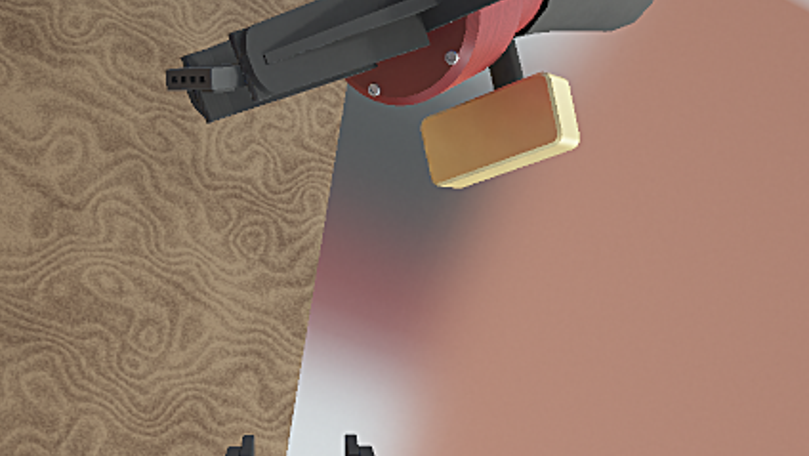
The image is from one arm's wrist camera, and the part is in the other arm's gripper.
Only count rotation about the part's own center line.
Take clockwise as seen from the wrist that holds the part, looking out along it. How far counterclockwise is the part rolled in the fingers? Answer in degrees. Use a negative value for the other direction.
19
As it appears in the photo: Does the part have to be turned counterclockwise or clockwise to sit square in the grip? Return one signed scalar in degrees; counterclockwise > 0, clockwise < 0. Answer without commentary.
19
